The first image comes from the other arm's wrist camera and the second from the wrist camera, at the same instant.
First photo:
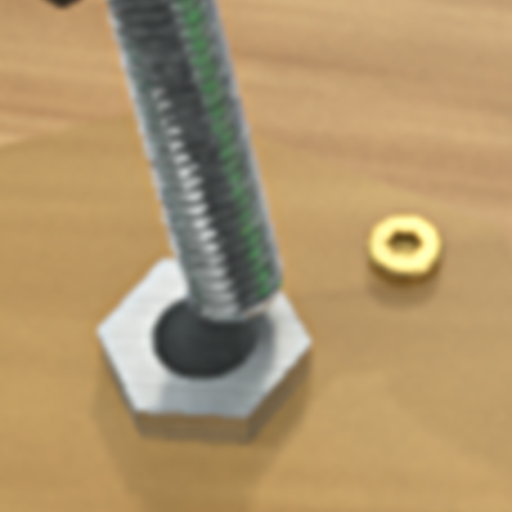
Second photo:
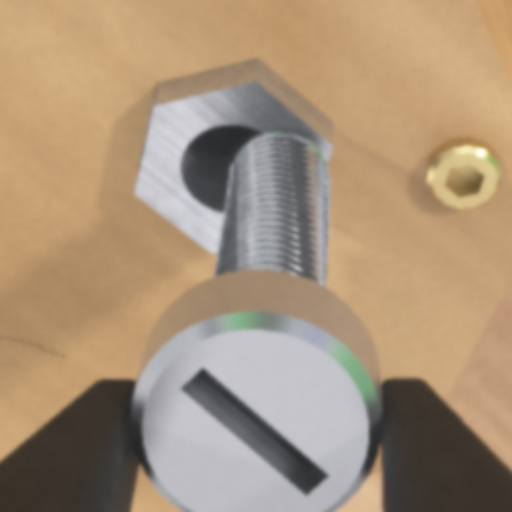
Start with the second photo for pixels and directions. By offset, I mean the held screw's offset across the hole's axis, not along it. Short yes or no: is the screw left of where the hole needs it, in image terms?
No
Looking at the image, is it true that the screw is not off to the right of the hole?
No
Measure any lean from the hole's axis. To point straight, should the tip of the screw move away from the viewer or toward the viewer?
toward
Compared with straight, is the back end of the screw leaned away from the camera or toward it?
Toward the camera
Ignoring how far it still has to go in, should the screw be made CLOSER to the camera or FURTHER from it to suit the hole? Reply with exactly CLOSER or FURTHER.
FURTHER
